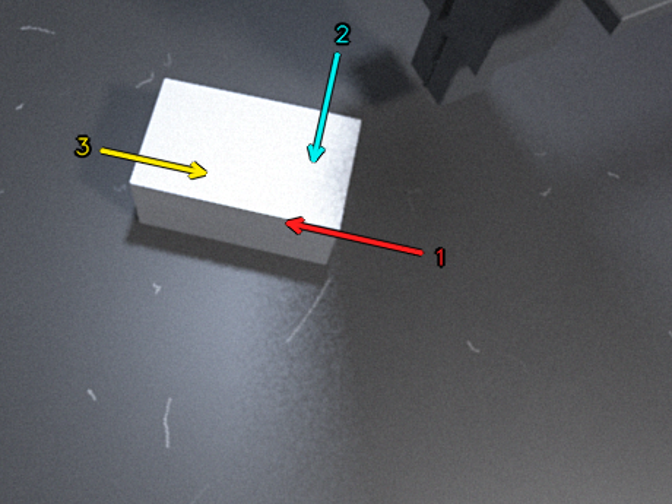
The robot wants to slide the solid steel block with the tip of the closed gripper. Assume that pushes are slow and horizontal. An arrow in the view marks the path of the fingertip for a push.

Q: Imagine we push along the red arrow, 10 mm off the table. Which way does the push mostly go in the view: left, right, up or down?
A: left

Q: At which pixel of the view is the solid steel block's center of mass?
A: (246, 173)

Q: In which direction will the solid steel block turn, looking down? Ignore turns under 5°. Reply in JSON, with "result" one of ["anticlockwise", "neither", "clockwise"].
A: {"result": "clockwise"}
